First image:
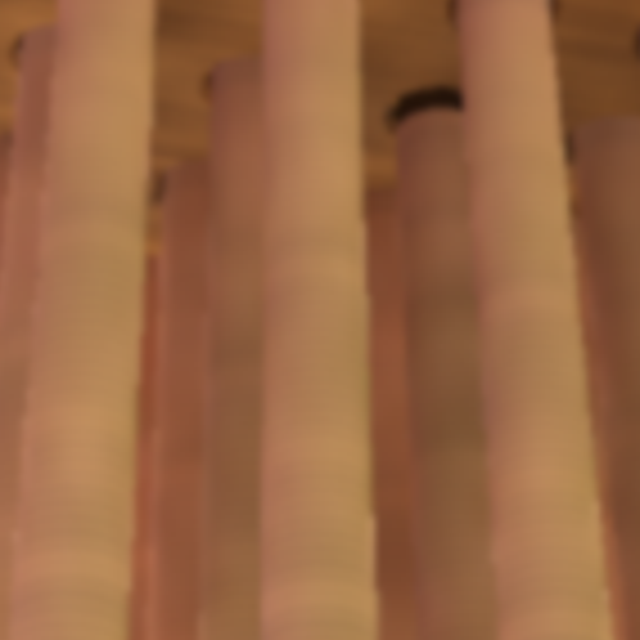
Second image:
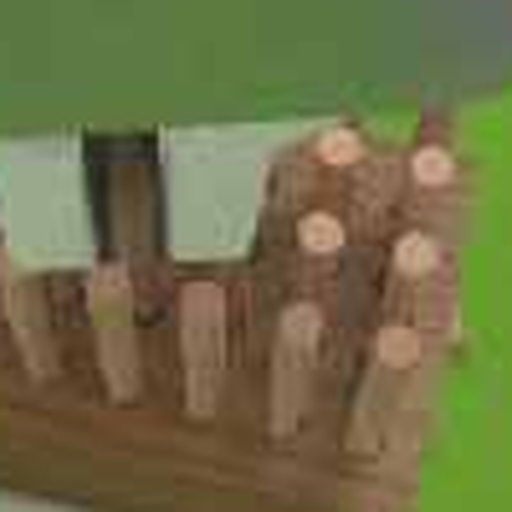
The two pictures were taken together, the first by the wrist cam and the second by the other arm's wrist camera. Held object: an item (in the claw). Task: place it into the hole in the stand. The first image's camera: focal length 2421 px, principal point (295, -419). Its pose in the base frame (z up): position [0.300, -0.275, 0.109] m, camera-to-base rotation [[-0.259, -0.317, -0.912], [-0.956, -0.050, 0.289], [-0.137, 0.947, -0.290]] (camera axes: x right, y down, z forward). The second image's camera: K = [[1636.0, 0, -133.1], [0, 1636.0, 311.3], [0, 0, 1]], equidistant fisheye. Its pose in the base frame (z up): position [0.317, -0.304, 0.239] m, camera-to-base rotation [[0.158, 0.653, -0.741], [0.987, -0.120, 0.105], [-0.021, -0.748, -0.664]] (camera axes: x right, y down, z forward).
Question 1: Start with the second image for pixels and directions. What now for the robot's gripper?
It's lined up and straight, so guide it straight in.
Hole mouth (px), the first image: (438, 117)
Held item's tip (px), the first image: (439, 134)
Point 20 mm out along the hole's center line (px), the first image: (457, 452)
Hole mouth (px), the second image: (143, 305)
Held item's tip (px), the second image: (143, 302)
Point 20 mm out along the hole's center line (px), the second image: (137, 250)
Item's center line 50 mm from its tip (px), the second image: (124, 142)
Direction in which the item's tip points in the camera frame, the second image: [0.19, 0.32, 0.93]
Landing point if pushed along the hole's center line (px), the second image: (143, 305)
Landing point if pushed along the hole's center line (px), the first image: (438, 118)
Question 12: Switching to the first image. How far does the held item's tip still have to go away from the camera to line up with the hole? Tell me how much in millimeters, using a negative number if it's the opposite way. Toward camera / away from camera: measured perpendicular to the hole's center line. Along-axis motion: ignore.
0
